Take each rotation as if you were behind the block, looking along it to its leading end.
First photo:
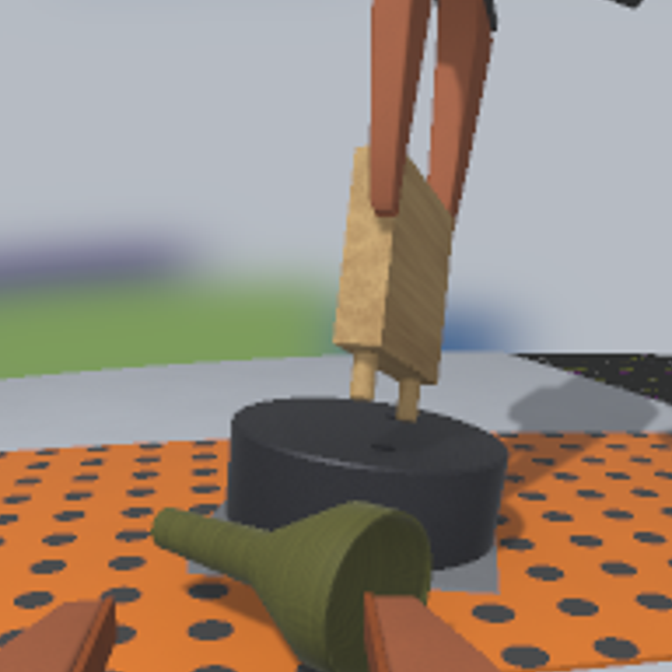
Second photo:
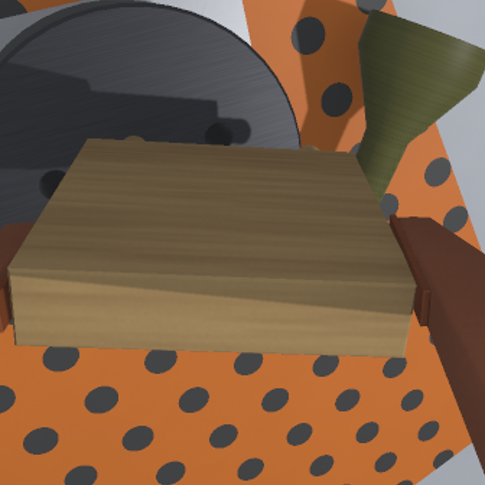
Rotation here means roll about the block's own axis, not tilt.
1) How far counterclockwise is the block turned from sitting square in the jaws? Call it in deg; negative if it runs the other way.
-5
